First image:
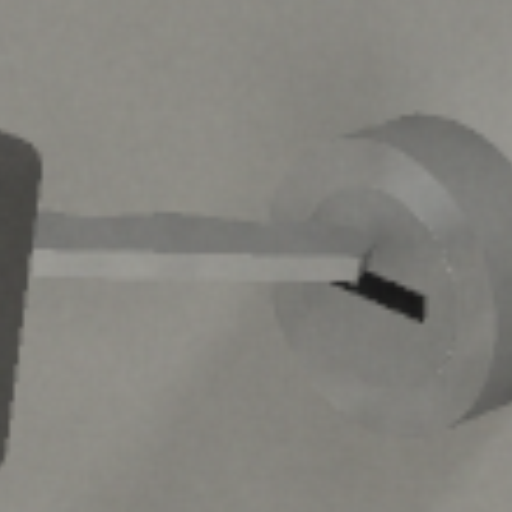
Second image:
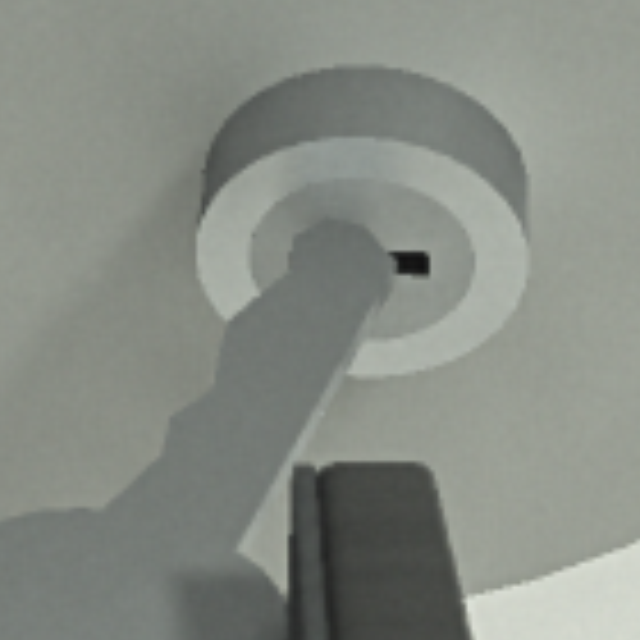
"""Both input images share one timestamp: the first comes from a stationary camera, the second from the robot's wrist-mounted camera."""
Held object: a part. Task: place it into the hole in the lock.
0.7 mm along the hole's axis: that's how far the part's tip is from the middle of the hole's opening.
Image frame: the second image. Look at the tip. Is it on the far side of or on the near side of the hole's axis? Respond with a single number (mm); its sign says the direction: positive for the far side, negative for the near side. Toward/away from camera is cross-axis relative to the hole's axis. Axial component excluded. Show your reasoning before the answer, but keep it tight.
The second image: tip at [344, 234], hole at [361, 261]
The first image: tip at [362, 247], hole at [377, 289]
Let g be the gap along the axis, d the offset away from the second image's camera, and s the offset to the right in the second image
s ≈ -1.1 mm
In the second image it looks -1.6 mm out along the axis: 0.69 g + 0.72 d = -1.6
In the first image it looks -3.0 mm across the axis (down is positive): 0.82 d + 0.58 s = -3.0
Solving: g = 0.7 mm, d = -2.9 mm
Final answer: -2.9

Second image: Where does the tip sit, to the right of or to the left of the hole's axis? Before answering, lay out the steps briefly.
Tip at [344, 234], hole at [361, 261]
Gap along the axis ≈ 0.7 mm
Pushed straight in, it lands at [345, 227]
Its miss has a component of 17.9 px left
Scale that way ≈ 15.84 px/mm
Offset = 17.9 / 15.84 = 1.1 mm
Final answer: left

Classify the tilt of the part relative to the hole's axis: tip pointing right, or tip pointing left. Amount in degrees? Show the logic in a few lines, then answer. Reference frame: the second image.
Tip at [344, 234]
30 mm back along its center line: [180, 510]
If it were straight, that would be at [322, 608]
The difference has a component of 145.7 px left
At about 18.25 px/mm, that's 145.7 / 18.25 = 8.0 mm
Its rear end leans asin(8.0 / 30) = 15° that way, so its tip points right
Final answer: 15° right

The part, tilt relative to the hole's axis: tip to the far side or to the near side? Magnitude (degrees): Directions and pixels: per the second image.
11° to the far side

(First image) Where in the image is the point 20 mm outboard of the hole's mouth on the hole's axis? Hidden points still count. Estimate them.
[164, 369]

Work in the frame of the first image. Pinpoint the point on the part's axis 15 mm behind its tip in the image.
[171, 242]

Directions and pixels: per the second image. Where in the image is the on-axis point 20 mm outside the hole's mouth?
[348, 498]

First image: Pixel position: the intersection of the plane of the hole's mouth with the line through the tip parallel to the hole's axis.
[369, 244]
